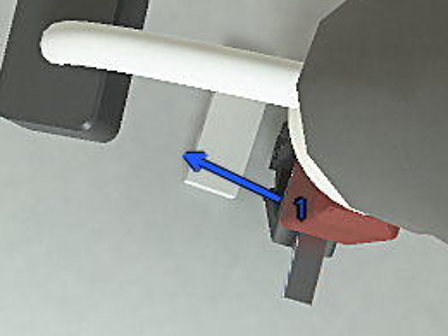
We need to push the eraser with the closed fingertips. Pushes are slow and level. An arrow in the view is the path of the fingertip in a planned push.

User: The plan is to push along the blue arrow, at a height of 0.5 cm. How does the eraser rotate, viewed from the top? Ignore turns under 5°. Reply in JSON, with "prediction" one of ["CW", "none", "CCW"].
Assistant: {"prediction": "CW"}
